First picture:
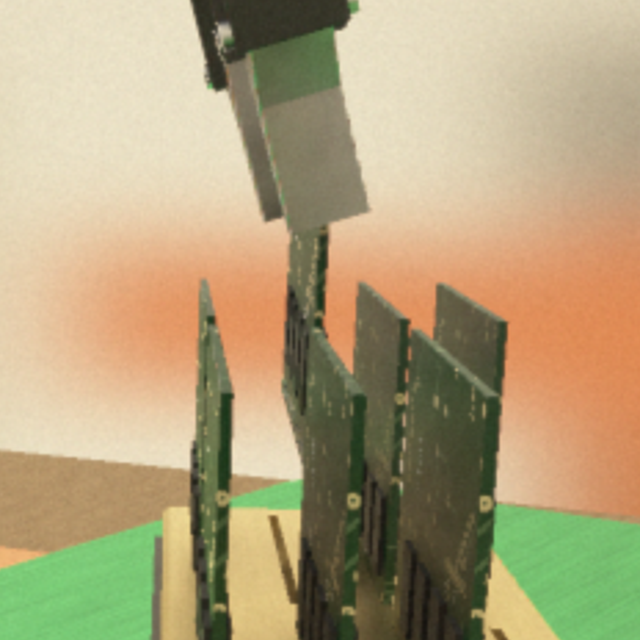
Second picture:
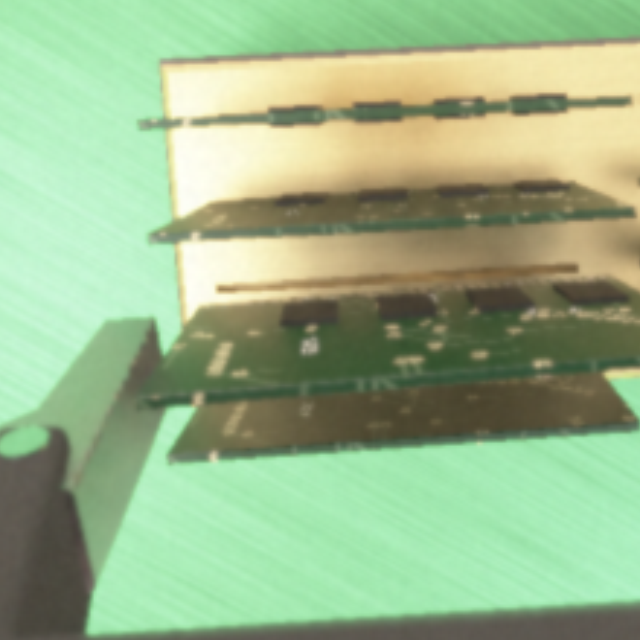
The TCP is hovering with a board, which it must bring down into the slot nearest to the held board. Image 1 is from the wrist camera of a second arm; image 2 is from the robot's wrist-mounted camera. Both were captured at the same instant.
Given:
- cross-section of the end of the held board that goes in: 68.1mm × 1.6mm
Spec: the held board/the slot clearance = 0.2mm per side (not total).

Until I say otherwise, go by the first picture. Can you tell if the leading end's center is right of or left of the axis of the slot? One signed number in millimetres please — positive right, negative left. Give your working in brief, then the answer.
Leading end at (296, 432), slot at (282, 554)
Gap along the axis ≈ 23.6 mm
Pushed straight in, it lands at (291, 557)
Its miss has a component of 8.3 px right
Scale that way ≈ 5.36 px/mm
Offset = 8.3 / 5.36 = 1.5 mm
So: 1.5
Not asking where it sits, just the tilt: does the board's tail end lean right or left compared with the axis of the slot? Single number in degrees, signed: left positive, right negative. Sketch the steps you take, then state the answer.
Leading end at (296, 432)
30 mm back along its center line: (305, 267)
If it were straight, that would be at (304, 265)
The difference has a component of 1.5 px right
At about 5.64 px/mm, that's 1.5 / 5.64 = 0.3 mm
Its tail end leans asin(0.3 / 30) = 1° that way, so its leading end points left
So: -1
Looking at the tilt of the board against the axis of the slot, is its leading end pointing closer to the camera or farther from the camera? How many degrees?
4 deg farther
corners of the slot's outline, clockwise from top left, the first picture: (268, 515), (277, 515), (300, 602), (289, 602)
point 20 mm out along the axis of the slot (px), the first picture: (287, 449)
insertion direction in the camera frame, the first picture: [-0.01, 0.96, 0.27]
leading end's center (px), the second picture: (410, 293)
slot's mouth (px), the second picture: (398, 278)
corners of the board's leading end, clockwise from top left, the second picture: (207, 303), (602, 275), (602, 284), (208, 312)
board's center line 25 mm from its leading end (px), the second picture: (424, 324)
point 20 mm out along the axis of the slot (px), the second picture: (399, 298)
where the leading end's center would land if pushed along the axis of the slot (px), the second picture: (407, 270)
